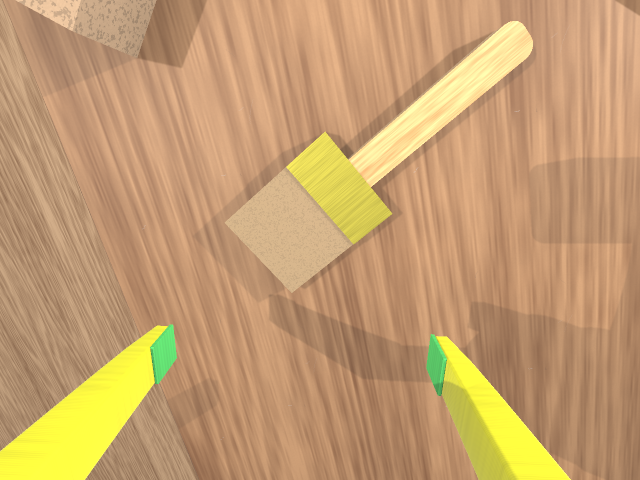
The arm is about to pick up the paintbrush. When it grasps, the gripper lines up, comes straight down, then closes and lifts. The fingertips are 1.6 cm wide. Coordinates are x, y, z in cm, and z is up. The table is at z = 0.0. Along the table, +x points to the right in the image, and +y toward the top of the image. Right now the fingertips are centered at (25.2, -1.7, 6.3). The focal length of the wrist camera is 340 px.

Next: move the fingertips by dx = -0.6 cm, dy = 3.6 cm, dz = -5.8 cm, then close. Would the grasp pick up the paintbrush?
Yes.

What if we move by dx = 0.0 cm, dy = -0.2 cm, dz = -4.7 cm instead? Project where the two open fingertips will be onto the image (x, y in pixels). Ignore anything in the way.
(211, 296) and (403, 303)

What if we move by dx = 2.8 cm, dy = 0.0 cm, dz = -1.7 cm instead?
(249, 321) and (479, 330)

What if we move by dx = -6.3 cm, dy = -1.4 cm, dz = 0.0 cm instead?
(37, 366) and (278, 376)

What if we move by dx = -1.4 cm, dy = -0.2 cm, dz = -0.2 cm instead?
(145, 342) and (392, 351)
